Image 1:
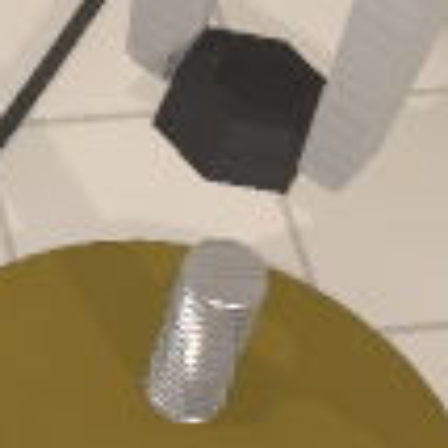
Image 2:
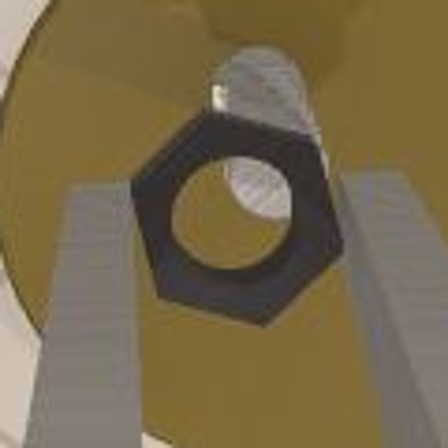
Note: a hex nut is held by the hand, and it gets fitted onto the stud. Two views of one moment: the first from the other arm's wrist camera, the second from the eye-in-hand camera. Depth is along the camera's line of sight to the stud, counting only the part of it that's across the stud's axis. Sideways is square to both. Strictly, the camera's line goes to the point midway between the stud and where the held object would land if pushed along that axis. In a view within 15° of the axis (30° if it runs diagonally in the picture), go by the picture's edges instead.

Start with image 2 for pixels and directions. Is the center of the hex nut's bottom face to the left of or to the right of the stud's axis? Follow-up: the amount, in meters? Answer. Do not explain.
Left, 0.005 m

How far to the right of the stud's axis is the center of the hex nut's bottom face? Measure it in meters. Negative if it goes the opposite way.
-0.005

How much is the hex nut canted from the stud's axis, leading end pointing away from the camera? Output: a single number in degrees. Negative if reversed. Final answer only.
+15

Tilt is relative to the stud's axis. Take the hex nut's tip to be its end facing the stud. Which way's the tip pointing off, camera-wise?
Away from the camera.

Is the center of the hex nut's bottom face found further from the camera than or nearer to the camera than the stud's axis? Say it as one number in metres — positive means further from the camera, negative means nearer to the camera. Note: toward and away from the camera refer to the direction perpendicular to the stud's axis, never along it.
-0.004

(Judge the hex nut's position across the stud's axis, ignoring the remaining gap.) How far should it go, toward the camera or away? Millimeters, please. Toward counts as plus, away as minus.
-4 mm

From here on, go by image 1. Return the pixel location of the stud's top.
(226, 271)

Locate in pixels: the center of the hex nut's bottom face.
(230, 140)

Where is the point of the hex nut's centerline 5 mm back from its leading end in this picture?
(248, 104)

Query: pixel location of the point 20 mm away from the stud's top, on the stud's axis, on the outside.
(265, 158)

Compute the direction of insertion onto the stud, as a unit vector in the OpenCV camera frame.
[-0.04, 0.61, 0.79]

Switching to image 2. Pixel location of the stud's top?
(278, 174)

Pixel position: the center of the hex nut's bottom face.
(229, 207)

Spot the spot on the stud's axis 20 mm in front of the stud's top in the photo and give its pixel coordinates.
(300, 264)

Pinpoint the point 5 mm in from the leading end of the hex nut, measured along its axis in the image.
(234, 215)

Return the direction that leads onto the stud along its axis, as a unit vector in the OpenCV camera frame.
[0.07, -0.36, 0.93]

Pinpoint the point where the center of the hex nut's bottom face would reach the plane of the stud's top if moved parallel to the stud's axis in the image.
(218, 143)

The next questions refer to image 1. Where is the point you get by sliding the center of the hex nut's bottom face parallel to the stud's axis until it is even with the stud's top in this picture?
(203, 225)

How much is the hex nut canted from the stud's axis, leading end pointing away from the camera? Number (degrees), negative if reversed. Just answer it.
-14

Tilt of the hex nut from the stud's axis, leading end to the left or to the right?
Left

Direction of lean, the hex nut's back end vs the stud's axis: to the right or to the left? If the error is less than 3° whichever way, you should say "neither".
Right
